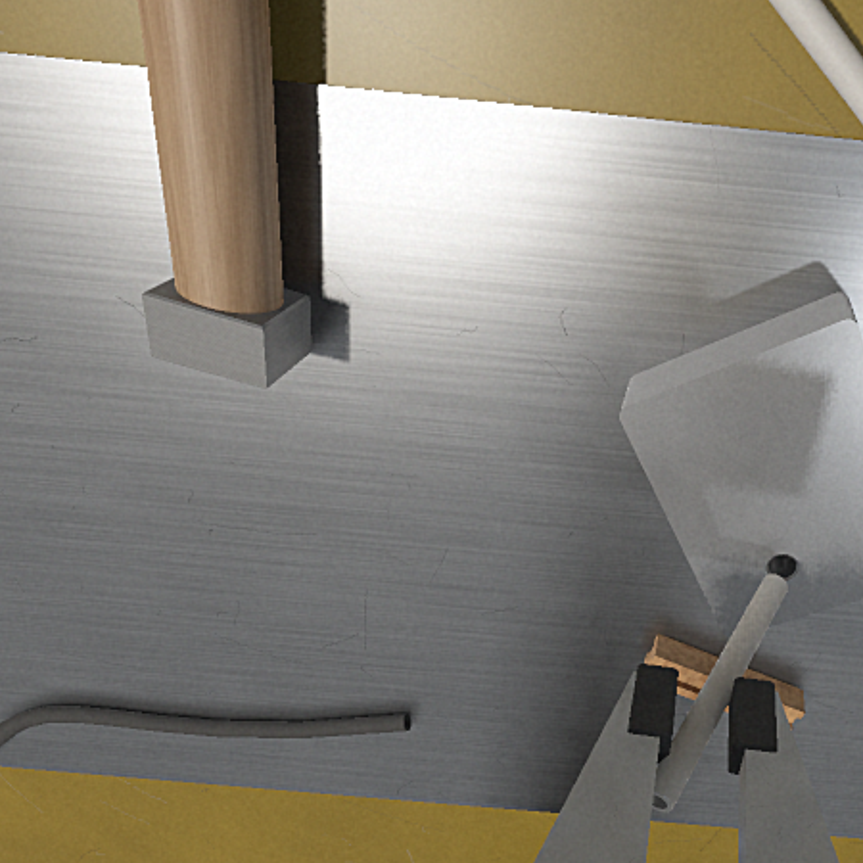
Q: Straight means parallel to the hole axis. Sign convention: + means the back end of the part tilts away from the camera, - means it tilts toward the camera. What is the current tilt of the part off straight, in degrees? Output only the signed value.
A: +5
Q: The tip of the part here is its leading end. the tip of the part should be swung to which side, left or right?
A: left
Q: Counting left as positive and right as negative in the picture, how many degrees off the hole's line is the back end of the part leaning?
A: 21°
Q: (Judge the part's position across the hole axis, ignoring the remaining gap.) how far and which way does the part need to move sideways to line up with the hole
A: 2 mm right
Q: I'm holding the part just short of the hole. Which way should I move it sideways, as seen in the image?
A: Right.
